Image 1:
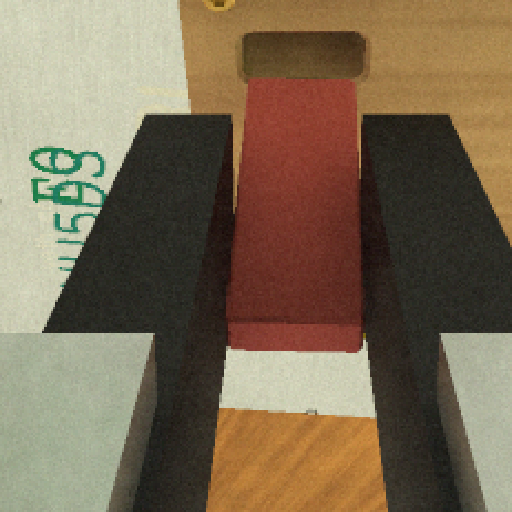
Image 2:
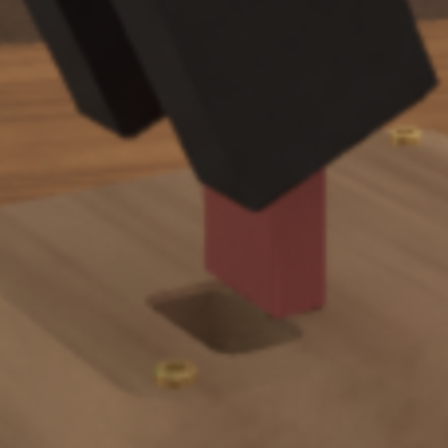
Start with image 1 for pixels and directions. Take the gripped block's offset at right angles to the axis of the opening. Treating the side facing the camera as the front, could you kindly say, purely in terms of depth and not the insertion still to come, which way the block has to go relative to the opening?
Toward the front
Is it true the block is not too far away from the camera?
No
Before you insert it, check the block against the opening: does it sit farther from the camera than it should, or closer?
Farther
